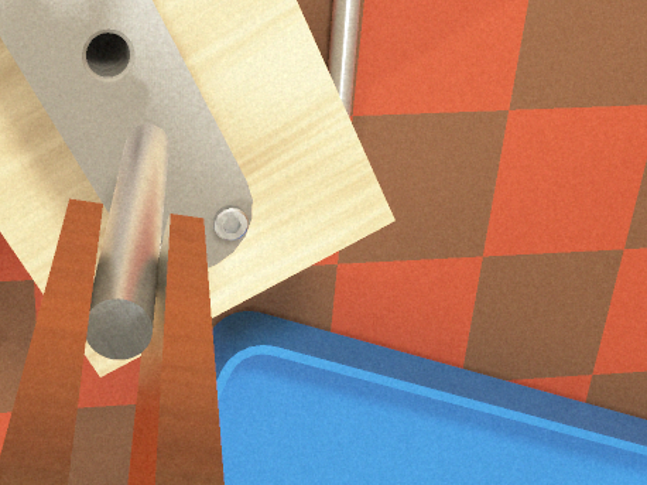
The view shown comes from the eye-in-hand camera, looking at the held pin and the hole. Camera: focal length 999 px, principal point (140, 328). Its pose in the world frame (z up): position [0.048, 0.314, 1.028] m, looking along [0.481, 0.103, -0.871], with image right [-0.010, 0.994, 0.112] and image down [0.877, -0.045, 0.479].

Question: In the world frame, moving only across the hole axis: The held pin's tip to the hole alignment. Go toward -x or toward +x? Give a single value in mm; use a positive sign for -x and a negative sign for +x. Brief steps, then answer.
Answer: Move to the right ≈ -0.9 mm, along [-0.34, 0.94, 0.00]
Move further from the camera ≈ -8.9 mm, along [0.94, 0.34, 0.00]
x: -0.9 × -0.34 + -8.9 × 0.94 = -8.1 mm
=> 8.1
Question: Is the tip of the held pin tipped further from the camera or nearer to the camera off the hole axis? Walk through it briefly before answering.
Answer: Tip at (147, 145)
50 mm back along its center line: (120, 312)
If it were straight, that would be at (214, 327)
The difference has a component of 41.6 px nearer to the camera
At about 9.96 px/mm, that's 41.6 / 9.96 = 4.2 mm
Its tail end leans asin(4.2 / 50) = 5° that way, so its tip points further from the camera
=> Further
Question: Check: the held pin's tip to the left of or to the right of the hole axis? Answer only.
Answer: Right
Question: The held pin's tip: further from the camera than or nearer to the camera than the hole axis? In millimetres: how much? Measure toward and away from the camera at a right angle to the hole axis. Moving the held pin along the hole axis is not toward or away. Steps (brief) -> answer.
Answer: Tip at (147, 145), hole at (108, 56)
Gap along the axis ≈ 15.0 mm
Pushed straight in, it lands at (135, 112)
Its miss has a component of 61.8 px further from the camera
Scale that way ≈ 6.93 px/mm
Offset = 61.8 / 6.93 = 8.9 mm
=> Further, 8.9 mm
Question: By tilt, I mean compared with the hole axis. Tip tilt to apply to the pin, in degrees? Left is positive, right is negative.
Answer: +8°
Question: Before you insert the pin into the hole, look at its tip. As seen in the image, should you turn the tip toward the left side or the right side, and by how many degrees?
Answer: The left side, 8 degrees
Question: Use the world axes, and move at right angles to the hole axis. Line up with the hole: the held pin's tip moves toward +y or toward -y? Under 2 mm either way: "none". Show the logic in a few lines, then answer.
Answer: Move to the right ≈ -0.9 mm, along [-0.34, 0.94, 0.00]
Move further from the camera ≈ -8.9 mm, along [0.94, 0.34, 0.00]
y: -0.9 × 0.94 + -8.9 × 0.34 = -3.9 mm
=> -y
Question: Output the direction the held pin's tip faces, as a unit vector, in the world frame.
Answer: [0.03, 0.16, -0.99]
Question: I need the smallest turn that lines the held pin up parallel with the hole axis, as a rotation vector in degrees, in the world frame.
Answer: [-9, 2, 0]
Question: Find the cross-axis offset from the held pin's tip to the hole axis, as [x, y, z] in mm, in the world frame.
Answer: [-8.1, -3.8, 0.0]
